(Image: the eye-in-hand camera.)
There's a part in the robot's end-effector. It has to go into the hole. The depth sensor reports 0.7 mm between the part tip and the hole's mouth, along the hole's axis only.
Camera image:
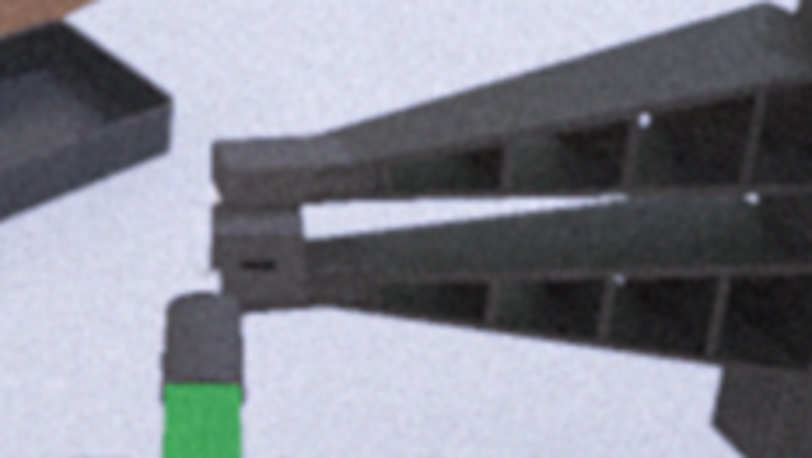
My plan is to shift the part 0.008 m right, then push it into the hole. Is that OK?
Yes. It's already straight, so go ahead.
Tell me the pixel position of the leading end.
(203, 273)
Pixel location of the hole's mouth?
(258, 266)
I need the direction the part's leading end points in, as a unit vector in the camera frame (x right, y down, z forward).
[-0.01, -0.45, 0.89]
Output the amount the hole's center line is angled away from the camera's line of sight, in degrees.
25 degrees
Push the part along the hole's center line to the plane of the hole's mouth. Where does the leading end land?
(203, 271)
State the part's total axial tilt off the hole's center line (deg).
0 degrees
